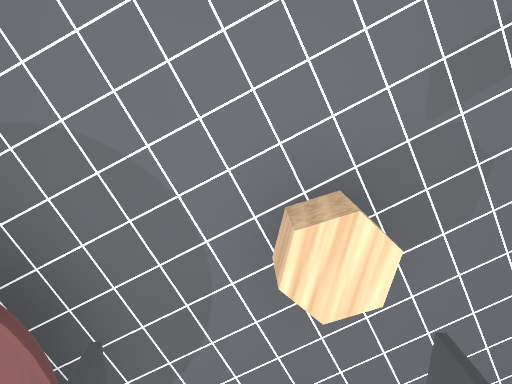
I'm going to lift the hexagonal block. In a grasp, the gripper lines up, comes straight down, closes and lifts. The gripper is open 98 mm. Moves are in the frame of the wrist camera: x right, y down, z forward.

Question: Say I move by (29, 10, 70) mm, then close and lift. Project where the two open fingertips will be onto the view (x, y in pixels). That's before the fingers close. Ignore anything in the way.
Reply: (225, 321) and (419, 316)

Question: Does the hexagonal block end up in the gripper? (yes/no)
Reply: no
